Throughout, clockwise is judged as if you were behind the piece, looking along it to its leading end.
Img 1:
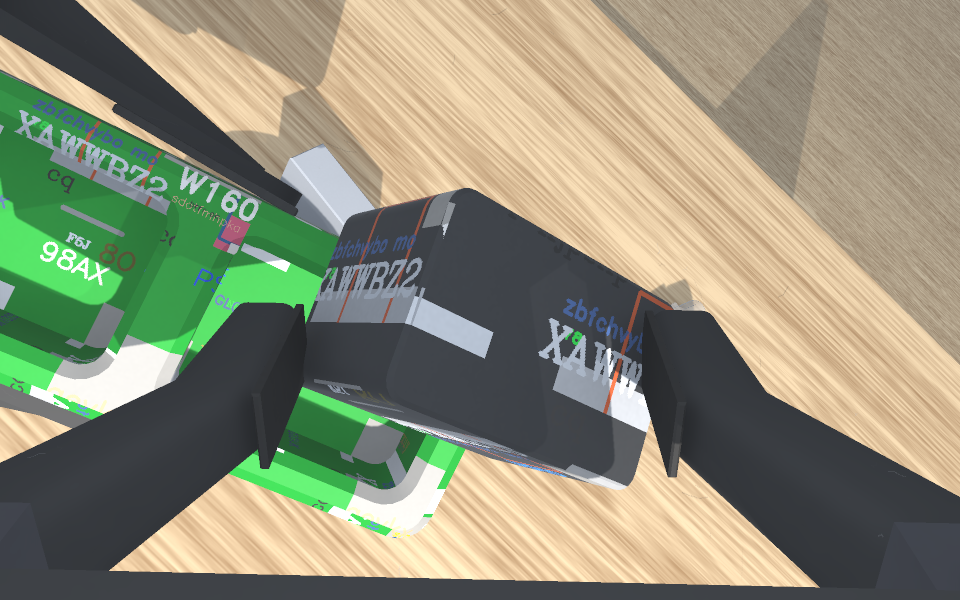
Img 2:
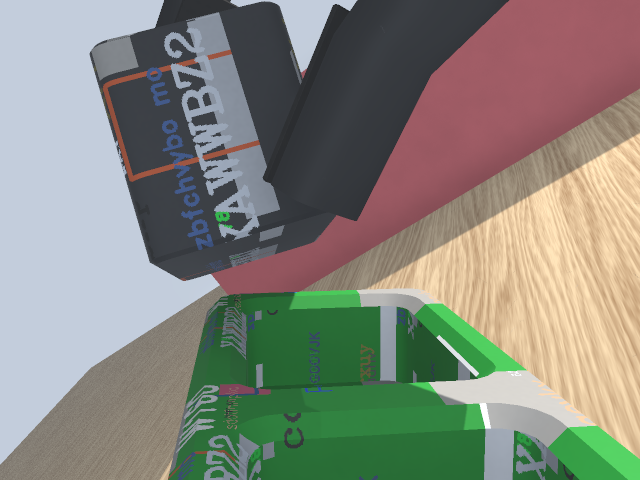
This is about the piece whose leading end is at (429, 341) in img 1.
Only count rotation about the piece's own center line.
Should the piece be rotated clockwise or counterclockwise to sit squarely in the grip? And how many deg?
21° counterclockwise

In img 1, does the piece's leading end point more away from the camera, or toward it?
Away
